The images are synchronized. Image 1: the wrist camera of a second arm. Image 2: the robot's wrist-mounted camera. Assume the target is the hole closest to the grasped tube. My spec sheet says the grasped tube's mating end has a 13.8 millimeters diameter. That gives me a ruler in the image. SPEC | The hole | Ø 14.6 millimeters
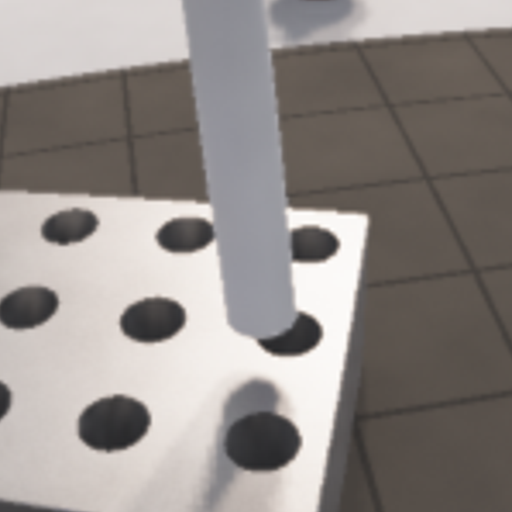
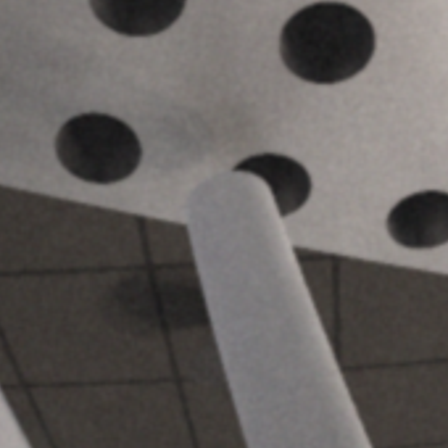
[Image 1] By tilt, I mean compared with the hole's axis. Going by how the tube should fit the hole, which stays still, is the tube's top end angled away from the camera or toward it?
The top end is angled 12 degrees away from the camera.
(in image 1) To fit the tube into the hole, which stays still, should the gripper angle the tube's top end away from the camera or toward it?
Angle the top end 12 degrees toward the camera.
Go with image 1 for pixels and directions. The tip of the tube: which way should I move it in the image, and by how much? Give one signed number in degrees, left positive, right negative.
3°
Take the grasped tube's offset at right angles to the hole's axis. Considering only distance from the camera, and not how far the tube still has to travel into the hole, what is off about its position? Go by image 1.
It is too close to the camera
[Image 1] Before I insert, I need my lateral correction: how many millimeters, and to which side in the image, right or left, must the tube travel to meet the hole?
5 mm, right
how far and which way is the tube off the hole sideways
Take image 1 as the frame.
5 mm left
